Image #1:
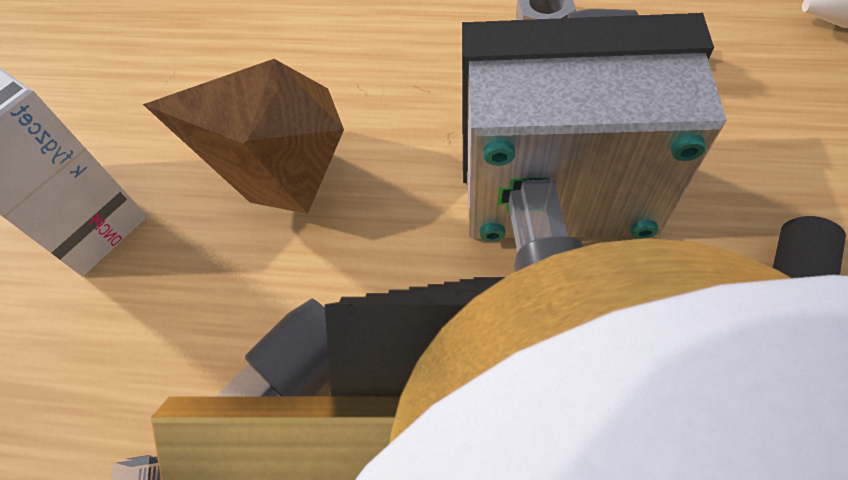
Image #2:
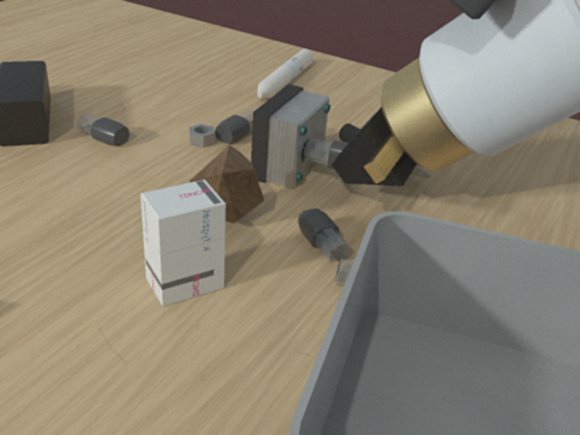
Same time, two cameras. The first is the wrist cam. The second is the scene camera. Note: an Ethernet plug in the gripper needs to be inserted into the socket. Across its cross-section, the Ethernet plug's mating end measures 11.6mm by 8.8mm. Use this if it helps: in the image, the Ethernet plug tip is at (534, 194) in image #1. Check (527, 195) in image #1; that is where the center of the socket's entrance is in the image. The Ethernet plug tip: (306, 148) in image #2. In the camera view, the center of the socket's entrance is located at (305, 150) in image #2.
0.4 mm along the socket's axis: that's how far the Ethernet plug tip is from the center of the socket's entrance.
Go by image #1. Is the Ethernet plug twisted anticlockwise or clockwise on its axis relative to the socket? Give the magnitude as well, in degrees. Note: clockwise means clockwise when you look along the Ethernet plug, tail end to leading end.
Clockwise, 1 deg
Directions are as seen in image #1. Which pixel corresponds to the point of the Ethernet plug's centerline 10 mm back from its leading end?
(542, 234)
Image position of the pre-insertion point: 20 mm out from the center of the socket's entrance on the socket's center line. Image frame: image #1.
(534, 278)
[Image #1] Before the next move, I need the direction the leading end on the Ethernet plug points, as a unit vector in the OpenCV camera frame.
[-0.08, -0.87, 0.49]
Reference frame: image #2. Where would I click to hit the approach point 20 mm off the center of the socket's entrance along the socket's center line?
(336, 159)
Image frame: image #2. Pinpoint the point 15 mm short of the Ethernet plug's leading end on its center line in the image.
(331, 153)
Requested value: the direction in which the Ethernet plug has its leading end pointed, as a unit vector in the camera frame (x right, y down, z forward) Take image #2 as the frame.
[-0.94, -0.24, 0.23]
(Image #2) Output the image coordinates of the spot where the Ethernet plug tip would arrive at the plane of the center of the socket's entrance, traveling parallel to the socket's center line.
(306, 148)
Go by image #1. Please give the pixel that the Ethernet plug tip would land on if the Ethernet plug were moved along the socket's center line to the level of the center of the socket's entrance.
(534, 192)
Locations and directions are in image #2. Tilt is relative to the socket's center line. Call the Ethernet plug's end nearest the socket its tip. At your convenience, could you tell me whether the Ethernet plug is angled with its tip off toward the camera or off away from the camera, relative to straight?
Toward
